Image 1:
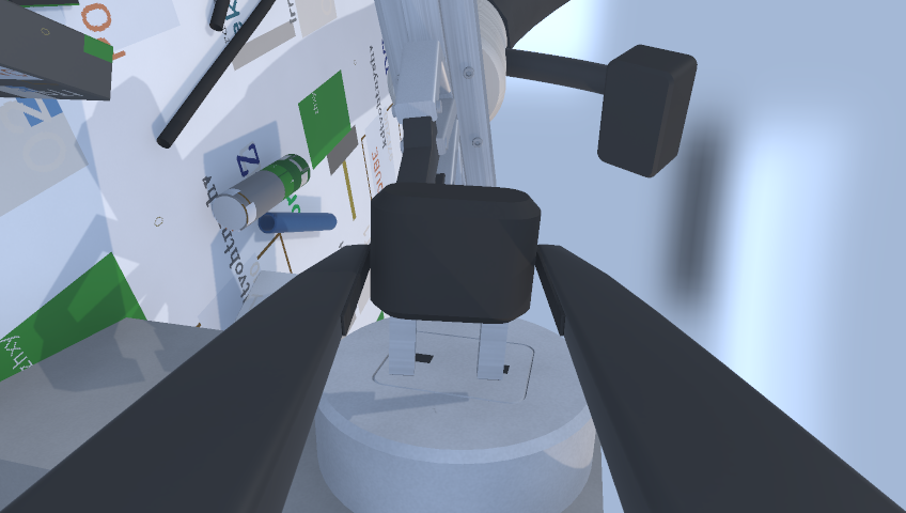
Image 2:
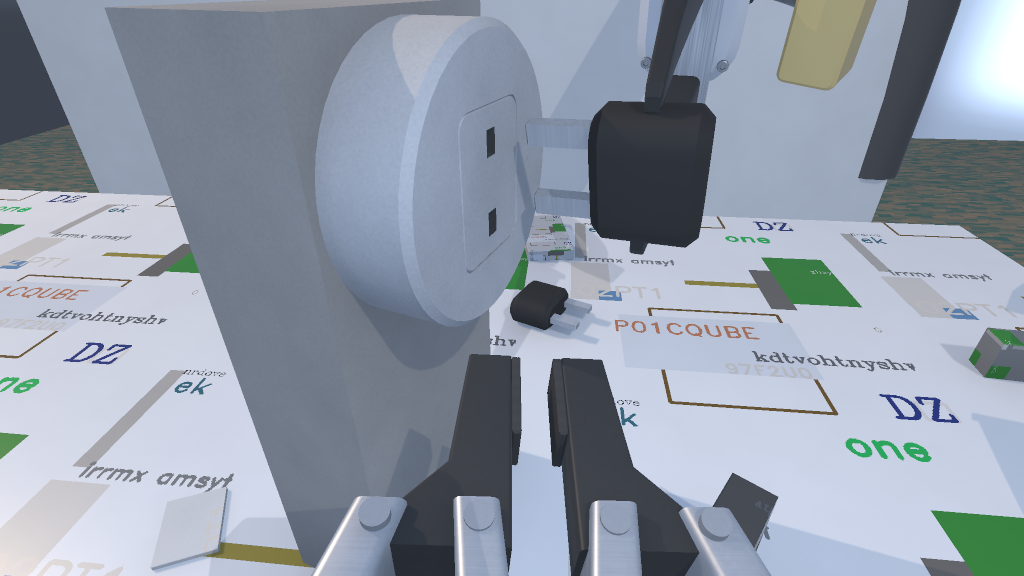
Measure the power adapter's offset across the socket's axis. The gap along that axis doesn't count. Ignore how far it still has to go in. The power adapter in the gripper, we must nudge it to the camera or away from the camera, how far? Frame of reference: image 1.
Away from the camera, 15.3 mm.
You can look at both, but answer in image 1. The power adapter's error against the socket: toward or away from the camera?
Toward
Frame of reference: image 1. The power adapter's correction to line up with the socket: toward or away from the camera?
Away
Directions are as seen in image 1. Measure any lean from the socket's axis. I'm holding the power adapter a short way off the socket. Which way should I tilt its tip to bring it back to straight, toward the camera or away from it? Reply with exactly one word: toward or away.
toward
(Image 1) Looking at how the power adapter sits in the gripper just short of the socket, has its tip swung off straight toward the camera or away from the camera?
Its tip has swung 2° away from the camera.
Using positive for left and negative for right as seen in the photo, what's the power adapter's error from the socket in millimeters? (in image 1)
+3.1 mm
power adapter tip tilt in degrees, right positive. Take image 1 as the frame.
-2
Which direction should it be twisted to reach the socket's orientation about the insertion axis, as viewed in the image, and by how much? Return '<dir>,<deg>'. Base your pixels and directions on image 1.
clockwise,13
